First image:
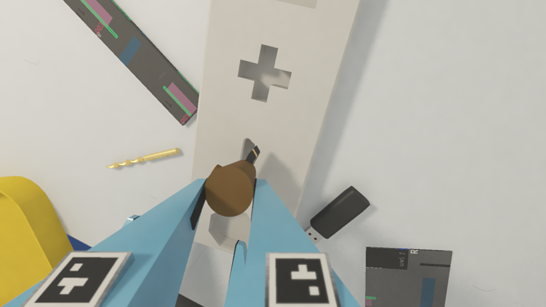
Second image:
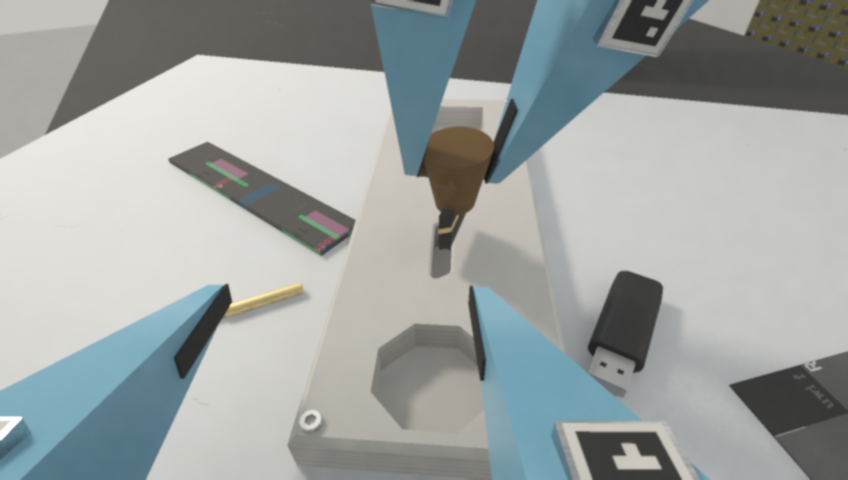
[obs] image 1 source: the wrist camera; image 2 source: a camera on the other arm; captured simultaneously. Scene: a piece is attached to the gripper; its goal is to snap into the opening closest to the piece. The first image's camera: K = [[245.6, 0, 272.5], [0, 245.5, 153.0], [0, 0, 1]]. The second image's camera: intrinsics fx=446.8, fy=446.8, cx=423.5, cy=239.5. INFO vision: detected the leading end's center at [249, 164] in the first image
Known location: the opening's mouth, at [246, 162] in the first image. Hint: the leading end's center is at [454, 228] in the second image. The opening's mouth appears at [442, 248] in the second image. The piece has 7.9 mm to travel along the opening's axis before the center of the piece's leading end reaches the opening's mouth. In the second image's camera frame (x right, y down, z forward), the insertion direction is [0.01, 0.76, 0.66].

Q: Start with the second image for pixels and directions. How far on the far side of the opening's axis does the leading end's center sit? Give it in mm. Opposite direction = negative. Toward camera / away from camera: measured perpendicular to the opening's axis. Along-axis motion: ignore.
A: 2.7
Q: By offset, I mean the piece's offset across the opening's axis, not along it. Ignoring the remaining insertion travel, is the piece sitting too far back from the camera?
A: Yes.
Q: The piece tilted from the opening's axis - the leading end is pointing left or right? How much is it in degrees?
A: 0°
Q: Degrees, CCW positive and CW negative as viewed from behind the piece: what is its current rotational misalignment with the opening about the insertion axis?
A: -15°
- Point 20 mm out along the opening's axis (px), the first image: [235, 175]
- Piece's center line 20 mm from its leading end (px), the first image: [238, 178]
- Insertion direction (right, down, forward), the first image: [0.20, -0.32, 0.93]
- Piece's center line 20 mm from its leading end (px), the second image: [456, 184]
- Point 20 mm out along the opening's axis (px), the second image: [443, 206]
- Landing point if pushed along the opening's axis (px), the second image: [453, 244]
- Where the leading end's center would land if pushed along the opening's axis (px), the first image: [253, 160]
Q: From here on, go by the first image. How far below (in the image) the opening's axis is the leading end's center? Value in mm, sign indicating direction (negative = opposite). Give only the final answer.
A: -1.7
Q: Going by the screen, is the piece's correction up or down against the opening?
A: The correction is down on the screen.
